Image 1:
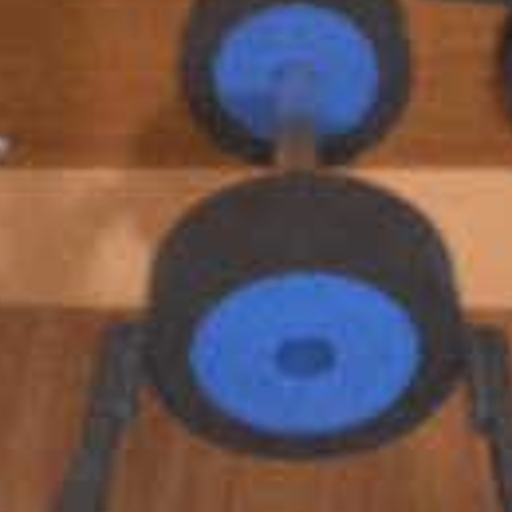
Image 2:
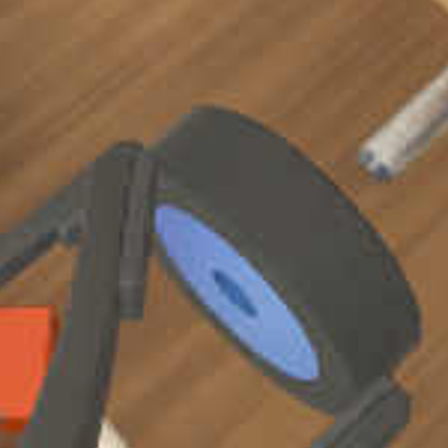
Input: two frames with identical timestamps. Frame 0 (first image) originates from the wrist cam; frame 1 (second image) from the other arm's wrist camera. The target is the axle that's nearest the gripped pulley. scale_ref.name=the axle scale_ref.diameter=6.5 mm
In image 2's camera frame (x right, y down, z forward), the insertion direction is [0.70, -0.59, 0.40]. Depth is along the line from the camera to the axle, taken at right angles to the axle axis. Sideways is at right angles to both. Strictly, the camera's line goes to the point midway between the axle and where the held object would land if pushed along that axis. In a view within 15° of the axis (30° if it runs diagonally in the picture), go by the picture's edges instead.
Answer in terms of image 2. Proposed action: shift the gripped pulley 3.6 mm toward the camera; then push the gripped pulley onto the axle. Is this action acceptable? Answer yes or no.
No. That move goes the wrong way. Shift the gripped pulley 3.6 mm away from the camera. Then guide it straight on.

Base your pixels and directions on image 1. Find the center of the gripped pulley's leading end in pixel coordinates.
(301, 291)

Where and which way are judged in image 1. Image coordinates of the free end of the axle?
(295, 252)

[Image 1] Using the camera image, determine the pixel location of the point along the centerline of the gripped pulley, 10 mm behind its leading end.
(304, 347)

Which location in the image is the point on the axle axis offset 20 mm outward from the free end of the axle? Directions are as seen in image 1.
(294, 358)

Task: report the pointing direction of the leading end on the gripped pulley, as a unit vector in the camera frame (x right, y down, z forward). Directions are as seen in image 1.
[-0.04, -0.62, 0.79]

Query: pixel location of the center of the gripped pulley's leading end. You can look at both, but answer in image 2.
(304, 226)

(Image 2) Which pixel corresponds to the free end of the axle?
(367, 174)

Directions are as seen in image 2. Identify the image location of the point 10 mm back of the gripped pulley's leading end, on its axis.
(245, 283)

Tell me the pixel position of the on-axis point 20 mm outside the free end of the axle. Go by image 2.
(250, 281)

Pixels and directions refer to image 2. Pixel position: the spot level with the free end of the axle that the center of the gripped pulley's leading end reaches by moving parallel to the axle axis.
(372, 164)

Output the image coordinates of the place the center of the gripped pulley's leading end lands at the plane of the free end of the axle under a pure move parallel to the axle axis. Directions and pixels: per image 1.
(301, 231)

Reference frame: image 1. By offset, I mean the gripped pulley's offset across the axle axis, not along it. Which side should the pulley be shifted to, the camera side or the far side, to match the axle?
The far side, 3.6 mm.

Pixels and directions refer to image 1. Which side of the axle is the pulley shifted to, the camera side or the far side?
The camera side, 3.6 mm.
